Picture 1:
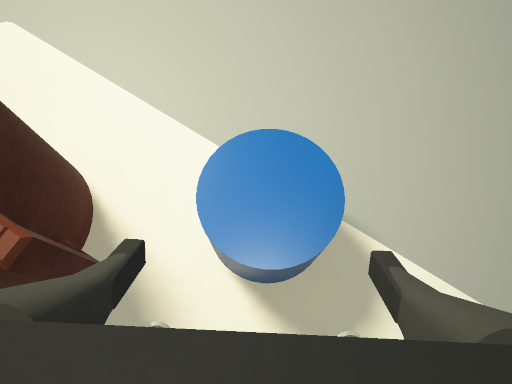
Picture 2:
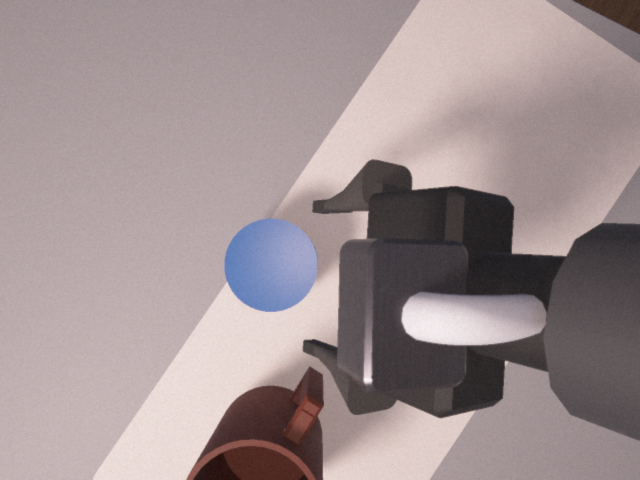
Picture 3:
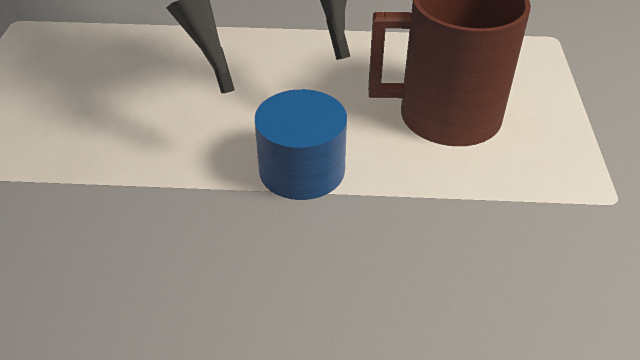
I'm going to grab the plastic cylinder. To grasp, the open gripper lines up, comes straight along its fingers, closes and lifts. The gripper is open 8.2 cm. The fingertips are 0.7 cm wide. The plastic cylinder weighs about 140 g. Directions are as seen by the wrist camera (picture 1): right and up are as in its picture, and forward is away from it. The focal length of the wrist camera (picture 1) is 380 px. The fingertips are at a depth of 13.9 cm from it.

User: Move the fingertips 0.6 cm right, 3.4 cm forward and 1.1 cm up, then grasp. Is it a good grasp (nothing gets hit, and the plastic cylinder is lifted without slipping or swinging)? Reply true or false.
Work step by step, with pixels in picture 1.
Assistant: Open fingertips: [180, 215] and [359, 223]
Their height above the table: 3.6 cm
Way in: clear.
The fingers overlap it by 1.9 cm from their tips.
Width at the pads: 6.2 cm
Once gripped, the pads press on it about 5° from head-on.
Weight: about 140 g
Center of mass: [268, 211]
The pads can hold that.
Answer: true

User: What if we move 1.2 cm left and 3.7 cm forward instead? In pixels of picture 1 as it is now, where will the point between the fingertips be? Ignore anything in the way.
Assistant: [231, 243]

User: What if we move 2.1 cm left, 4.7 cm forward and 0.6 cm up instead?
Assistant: [214, 228]

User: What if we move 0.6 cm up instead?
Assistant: [257, 241]

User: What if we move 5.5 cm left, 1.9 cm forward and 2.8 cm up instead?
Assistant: [124, 181]

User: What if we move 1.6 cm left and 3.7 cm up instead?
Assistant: [213, 157]

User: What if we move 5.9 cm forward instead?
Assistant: [256, 237]

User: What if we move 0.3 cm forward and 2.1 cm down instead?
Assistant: [257, 312]
